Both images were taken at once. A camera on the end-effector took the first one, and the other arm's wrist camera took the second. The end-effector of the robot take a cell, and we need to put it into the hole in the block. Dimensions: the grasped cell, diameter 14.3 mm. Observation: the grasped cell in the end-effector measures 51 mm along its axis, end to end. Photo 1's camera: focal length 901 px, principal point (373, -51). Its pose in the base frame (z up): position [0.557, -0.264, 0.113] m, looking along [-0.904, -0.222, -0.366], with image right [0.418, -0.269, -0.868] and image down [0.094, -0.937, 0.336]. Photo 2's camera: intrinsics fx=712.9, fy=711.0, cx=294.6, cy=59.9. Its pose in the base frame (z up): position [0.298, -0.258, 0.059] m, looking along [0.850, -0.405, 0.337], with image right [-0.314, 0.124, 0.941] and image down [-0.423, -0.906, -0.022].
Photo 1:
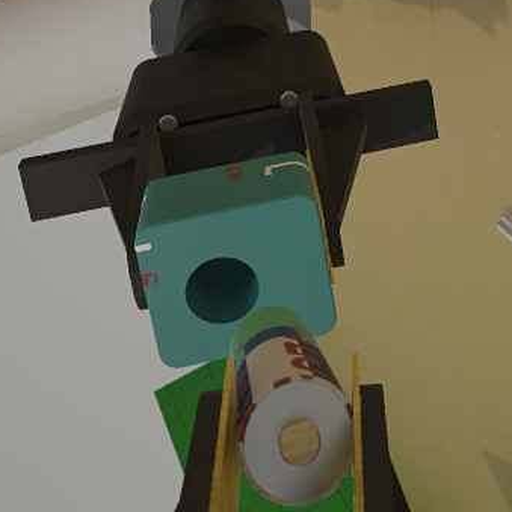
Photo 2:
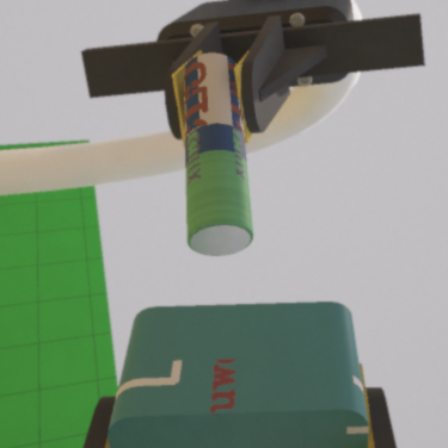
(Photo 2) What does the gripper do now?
Swing the cell's back end 7° right and 22° away from the camera, pivoting on its tip. Move the cell 10.0 mm right and 4.9 mm away from the camera. Then guide it straight in.
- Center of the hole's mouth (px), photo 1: (222, 290)
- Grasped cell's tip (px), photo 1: (271, 349)
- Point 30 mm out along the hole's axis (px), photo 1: (221, 386)
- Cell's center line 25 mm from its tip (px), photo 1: (282, 386)
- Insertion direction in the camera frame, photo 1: [-0.16, -0.18, 0.97]
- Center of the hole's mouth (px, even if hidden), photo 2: (265, 376)
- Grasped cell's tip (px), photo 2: (220, 240)
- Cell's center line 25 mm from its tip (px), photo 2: (215, 147)
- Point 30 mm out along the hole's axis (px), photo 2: (265, 263)
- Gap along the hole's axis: 31.1 mm
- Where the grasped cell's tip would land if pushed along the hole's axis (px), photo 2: (210, 354)
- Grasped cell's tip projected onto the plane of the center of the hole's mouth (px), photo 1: (264, 256)
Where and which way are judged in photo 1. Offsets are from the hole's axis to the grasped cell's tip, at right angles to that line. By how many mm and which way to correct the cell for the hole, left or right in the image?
8.7 mm left
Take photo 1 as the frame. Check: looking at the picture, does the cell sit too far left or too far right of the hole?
Too far right
